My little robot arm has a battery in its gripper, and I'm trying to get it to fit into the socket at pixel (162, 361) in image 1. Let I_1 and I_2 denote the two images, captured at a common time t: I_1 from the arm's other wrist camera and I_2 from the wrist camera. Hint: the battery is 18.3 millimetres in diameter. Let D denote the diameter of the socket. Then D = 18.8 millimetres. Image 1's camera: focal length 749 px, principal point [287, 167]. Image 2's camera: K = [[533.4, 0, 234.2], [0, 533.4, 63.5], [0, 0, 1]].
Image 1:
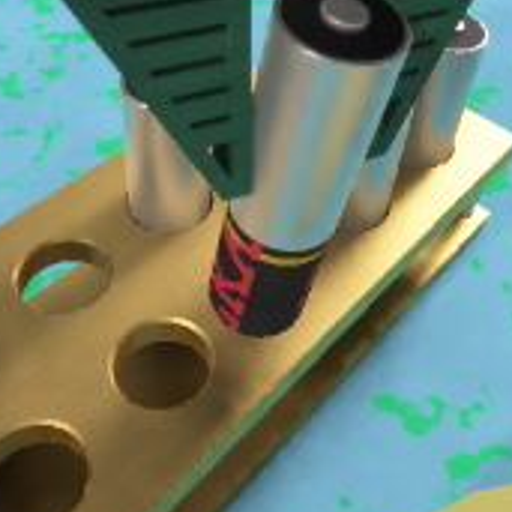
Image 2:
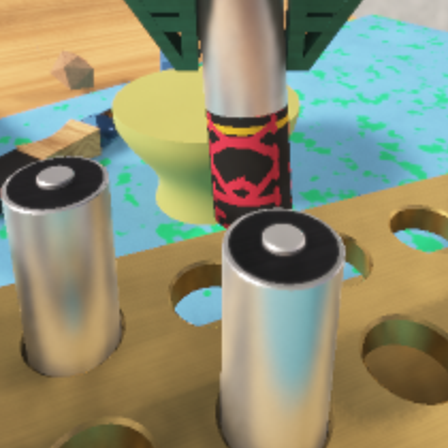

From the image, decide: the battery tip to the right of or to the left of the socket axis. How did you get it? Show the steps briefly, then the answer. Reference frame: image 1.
Tip at [256, 295], socket at [162, 361]
Gap along the axis ≈ 11.8 mm
Pushed straight in, it lands at [252, 330]
Its miss has a component of 88.9 px to the right
Scale that way ≈ 5.14 px/mm
Offset = 88.9 / 5.14 = 17.3 mm
=> Right
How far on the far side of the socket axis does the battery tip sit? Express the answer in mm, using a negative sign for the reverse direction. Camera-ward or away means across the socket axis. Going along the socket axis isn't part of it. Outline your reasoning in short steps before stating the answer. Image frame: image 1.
Image 1: tip at [256, 295], socket at [162, 361]
Image 2: tip at [253, 212], socket at [329, 256]
Let g be the gap along the axis, d the offset away from image 1's camera, and s the offset to the right in image 1
s ≈ 17.3 mm
In image 1 it looks 10.4 mm out along the axis: 0.52 g + 0.85 d - 0.1 s = 10.4
In image 2 it looks 6.9 mm out along the axis: 0.77 g - 0.62 d + 0.12 s = 6.9
Solving: g = 11.9 mm, d = 7.0 mm
=> 7.0
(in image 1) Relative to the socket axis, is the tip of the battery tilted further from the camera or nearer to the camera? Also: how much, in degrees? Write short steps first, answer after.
Tip at [256, 295]
50 mm back along its center line: [316, 103]
If it were straight, that would be at [277, 87]
The difference has a component of 12.6 px nearer to the camera
At about 4.49 px/mm, that's 12.6 / 4.49 = 2.8 mm
Its rear end leans asin(2.8 / 50) = 3° that way, so its tip points further from the camera
=> 3 degrees further
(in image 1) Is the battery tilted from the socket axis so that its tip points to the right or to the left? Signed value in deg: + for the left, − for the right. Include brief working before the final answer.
Tip at [256, 295]
50 mm back along its center line: [316, 103]
If it were straight, that would be at [277, 87]
The difference has a component of 38.3 px to the right
At about 7.02 px/mm, that's 38.3 / 7.02 = 5.5 mm
Its rear end leans asin(5.5 / 50) = 6° that way, so its tip points to the left
=> 6
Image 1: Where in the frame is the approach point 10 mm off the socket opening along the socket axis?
[161, 332]
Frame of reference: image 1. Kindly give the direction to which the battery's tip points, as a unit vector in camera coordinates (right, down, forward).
[-0.20, 0.66, 0.72]
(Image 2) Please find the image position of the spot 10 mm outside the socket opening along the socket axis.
[332, 222]
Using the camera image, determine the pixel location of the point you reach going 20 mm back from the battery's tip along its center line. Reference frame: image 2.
[248, 133]
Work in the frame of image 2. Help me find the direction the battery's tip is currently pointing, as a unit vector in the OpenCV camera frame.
[0.06, 0.97, 0.25]
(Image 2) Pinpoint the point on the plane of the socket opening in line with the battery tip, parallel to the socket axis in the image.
[252, 254]
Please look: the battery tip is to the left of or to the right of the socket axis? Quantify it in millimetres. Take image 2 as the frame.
18.6 mm left
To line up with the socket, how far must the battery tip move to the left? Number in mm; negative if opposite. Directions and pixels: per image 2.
-18.6
